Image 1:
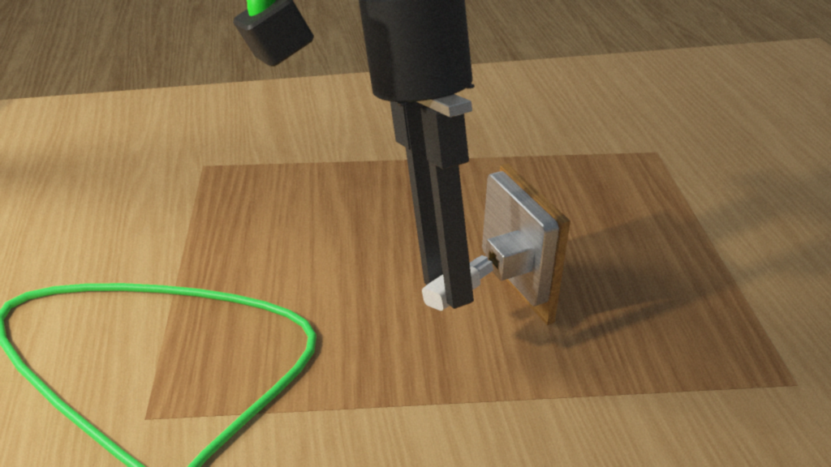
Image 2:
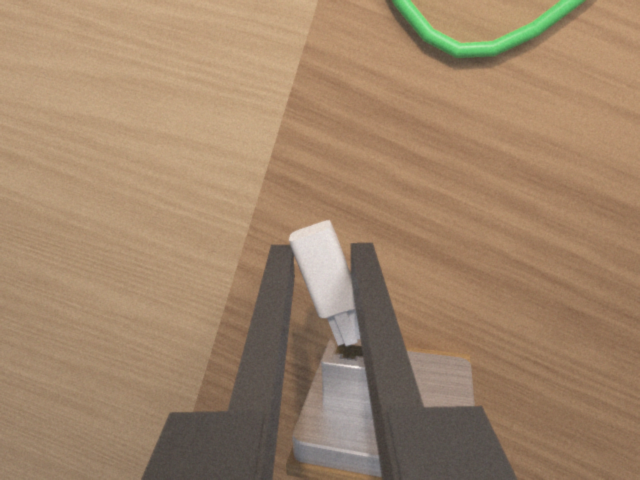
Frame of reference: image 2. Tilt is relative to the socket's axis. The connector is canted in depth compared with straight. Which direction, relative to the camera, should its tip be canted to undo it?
Away from the camera

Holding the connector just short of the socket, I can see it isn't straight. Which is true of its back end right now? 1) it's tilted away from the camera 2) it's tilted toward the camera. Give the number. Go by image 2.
1

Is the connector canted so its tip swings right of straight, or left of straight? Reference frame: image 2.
Right

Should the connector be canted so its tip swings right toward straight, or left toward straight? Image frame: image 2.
Left

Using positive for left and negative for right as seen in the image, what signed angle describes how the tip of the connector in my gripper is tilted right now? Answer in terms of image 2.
-18.5°

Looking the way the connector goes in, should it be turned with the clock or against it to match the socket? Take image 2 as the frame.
With it

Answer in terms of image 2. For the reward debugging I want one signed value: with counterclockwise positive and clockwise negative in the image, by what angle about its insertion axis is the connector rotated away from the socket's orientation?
14.2°

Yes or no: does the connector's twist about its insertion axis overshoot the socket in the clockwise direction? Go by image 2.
No
